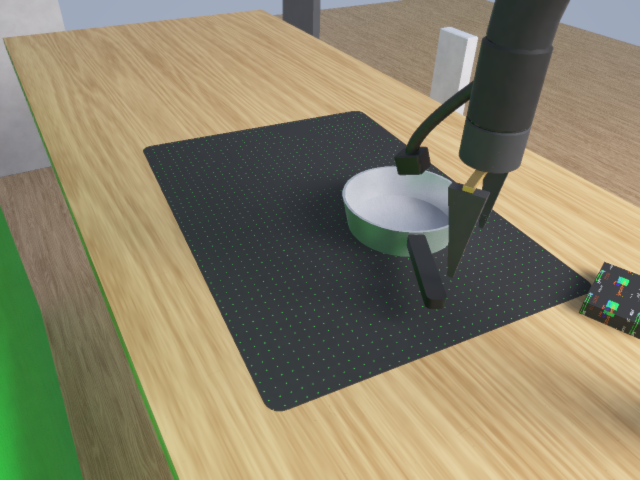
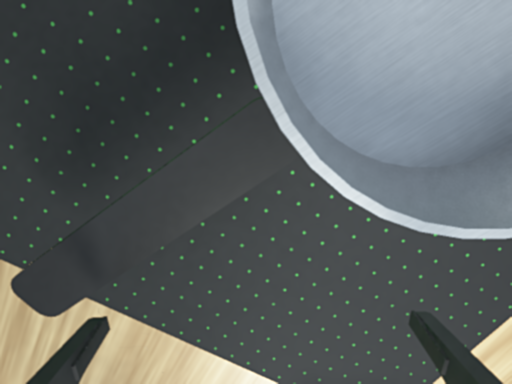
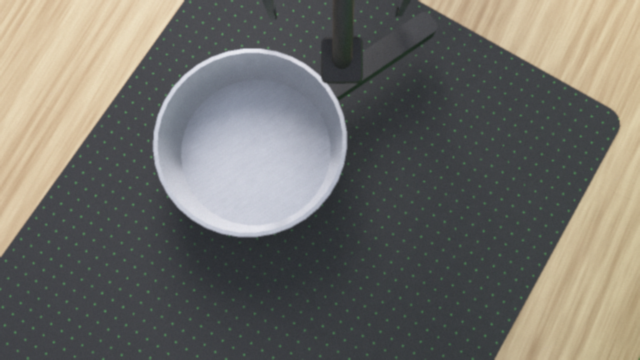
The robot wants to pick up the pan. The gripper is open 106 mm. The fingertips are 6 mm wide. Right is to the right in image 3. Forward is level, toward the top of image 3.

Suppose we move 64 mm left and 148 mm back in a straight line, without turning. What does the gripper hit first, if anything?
Nothing
